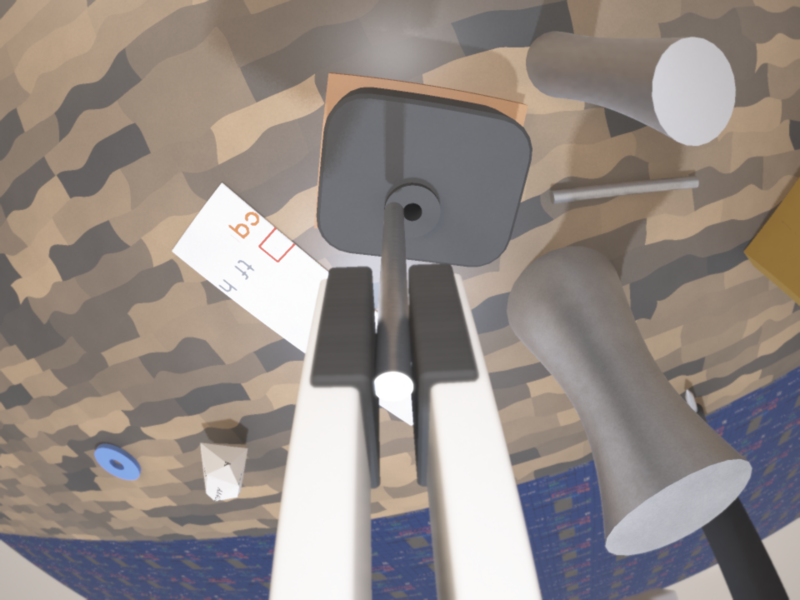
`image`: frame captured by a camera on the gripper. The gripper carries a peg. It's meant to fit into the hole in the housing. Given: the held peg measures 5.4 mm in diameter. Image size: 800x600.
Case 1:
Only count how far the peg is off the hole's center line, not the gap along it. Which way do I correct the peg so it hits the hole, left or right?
right

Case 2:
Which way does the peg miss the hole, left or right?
left

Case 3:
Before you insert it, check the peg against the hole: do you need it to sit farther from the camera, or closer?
Farther

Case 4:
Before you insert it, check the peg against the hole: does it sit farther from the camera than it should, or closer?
Closer

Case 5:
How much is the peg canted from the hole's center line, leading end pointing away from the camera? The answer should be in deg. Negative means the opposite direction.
+1.1

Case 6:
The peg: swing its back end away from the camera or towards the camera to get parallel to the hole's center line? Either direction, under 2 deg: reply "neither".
neither

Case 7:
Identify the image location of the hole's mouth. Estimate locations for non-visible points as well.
(412, 212)

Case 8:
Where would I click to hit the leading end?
(394, 211)

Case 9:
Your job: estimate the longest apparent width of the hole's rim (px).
19 px

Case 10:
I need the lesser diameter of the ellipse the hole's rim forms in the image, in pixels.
18 px

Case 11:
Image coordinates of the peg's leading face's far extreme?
(395, 220)

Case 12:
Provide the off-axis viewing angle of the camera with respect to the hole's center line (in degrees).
21.2 deg

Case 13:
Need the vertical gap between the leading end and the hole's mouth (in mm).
8 mm

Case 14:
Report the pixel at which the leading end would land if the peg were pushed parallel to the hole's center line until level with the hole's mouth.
(393, 201)

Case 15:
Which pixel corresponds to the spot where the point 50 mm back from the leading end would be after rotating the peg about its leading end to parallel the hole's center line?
(400, 311)
